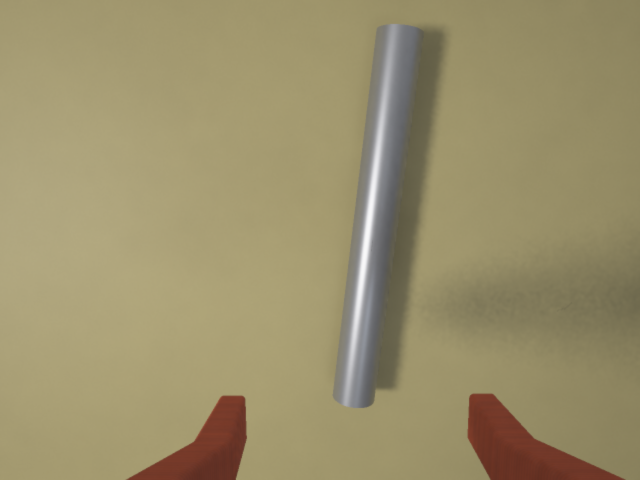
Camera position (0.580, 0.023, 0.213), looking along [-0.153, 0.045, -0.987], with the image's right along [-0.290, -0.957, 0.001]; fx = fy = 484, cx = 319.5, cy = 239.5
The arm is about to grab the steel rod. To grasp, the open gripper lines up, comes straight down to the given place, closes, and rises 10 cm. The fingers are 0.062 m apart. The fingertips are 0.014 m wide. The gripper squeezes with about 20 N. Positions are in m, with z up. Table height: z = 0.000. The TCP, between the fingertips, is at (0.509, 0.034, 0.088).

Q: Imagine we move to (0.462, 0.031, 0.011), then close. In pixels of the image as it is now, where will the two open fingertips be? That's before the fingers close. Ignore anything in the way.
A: (309, 420) and (446, 419)

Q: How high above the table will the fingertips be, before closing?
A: 0.011 m

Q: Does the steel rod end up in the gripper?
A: No.
